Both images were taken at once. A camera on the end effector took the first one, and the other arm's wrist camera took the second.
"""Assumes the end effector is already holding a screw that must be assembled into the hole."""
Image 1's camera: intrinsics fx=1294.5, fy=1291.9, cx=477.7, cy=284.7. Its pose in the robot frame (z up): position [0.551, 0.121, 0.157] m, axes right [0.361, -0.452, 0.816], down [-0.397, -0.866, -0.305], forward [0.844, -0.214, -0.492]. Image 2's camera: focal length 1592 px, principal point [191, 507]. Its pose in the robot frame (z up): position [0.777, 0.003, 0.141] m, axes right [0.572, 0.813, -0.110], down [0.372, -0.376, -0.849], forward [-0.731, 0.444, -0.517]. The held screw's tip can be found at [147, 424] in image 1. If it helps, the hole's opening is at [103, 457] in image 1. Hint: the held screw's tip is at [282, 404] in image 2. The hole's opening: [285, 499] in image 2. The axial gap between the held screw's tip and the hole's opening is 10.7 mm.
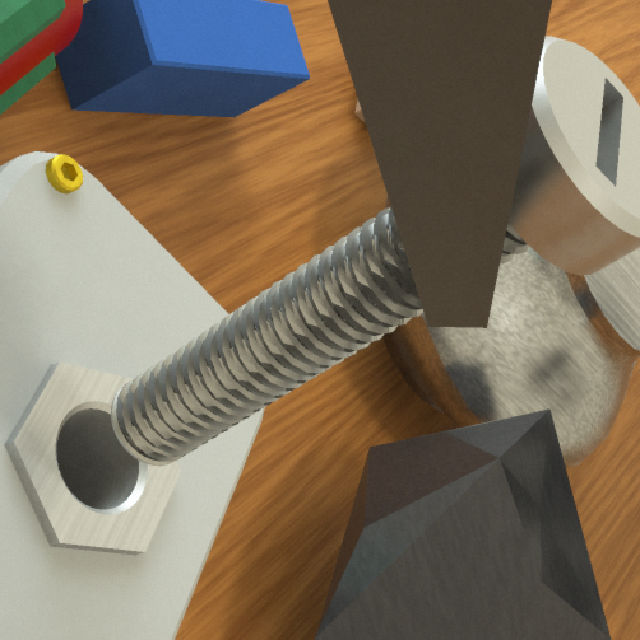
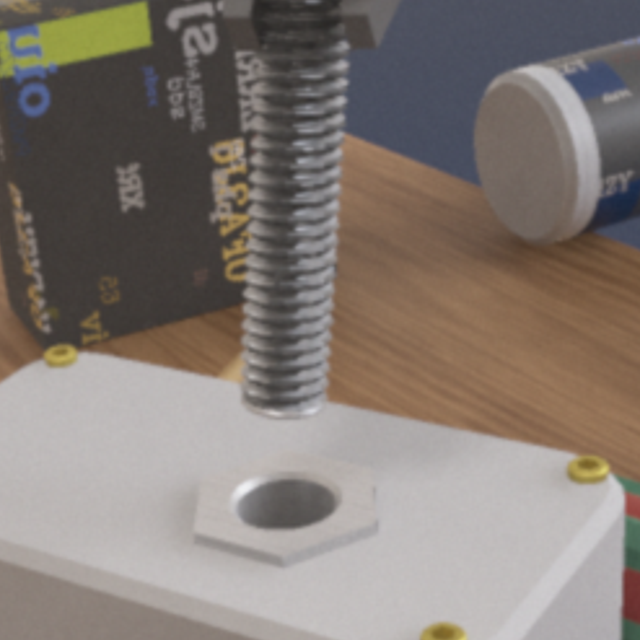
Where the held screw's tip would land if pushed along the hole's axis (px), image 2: [290, 485]
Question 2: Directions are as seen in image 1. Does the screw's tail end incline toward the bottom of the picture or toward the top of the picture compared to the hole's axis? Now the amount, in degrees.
9 degrees up
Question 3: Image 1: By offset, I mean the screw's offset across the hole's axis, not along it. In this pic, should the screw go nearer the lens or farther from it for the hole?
Farther
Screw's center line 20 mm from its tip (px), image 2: [292, 231]
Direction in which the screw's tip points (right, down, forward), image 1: [-0.74, 0.44, 0.51]
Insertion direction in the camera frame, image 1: [-0.82, 0.30, 0.49]
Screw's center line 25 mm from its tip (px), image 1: [305, 324]
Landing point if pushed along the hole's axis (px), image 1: [80, 449]
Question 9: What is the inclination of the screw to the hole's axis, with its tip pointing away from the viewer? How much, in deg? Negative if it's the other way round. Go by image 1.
2
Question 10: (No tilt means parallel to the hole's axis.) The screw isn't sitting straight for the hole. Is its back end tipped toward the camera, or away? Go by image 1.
Toward
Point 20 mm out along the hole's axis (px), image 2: [270, 342]
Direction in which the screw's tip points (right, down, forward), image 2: [-0.03, 0.89, 0.45]
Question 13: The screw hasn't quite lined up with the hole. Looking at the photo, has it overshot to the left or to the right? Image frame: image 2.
It has overshot to the right.
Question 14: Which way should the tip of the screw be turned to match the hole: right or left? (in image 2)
Right
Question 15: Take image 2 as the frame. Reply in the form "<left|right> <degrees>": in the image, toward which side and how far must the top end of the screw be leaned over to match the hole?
left 8
